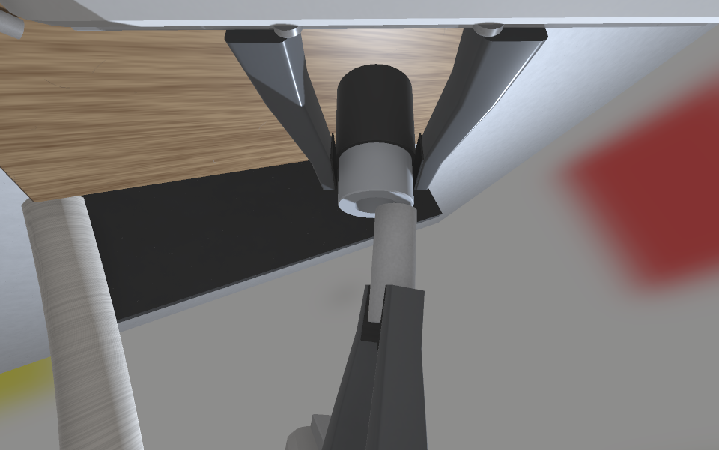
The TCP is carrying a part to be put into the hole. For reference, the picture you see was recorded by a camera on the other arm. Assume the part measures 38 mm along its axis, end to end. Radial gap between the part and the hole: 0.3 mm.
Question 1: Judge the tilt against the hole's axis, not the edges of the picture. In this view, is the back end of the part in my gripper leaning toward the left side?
Yes

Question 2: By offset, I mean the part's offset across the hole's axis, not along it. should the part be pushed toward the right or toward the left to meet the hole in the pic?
toward the left

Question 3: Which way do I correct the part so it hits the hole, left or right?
left

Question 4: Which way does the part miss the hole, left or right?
right

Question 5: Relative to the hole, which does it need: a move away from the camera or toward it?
toward
